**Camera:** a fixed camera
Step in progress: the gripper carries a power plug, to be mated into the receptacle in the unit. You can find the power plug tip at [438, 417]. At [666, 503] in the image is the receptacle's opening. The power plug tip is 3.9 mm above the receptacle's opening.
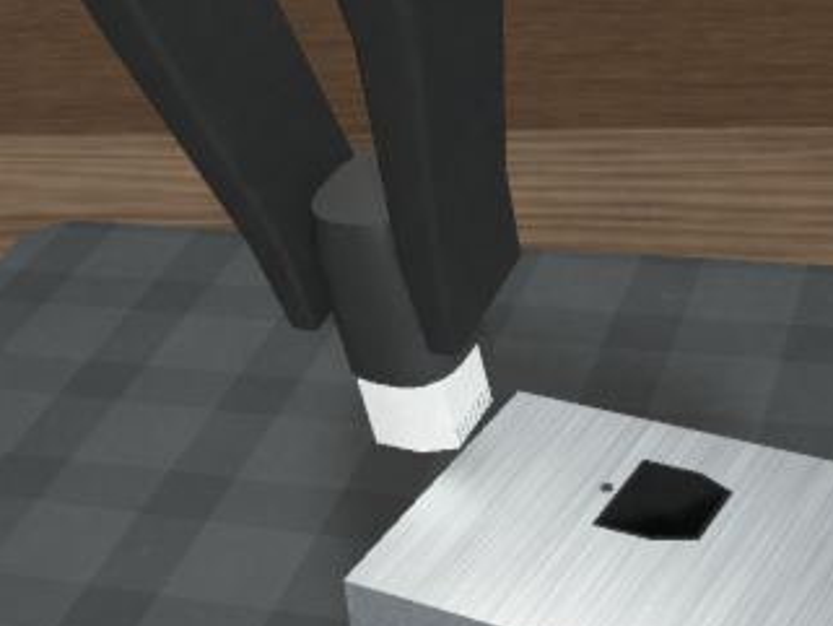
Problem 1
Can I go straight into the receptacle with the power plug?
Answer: Not yet. Swing the power plug's top 7 degrees right and 8 degrees away from the camera, pivoting on its lower end. Shift the power plug 35.5 mm right and 22.9 mm towards the camera. Then guide it straight in.
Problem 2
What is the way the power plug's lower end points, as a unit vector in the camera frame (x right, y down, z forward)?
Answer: [0.24, 0.76, 0.60]
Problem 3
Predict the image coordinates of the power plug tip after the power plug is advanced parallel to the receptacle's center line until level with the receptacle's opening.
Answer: [440, 437]
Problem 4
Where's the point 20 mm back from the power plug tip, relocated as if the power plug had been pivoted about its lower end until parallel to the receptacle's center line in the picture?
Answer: [427, 314]
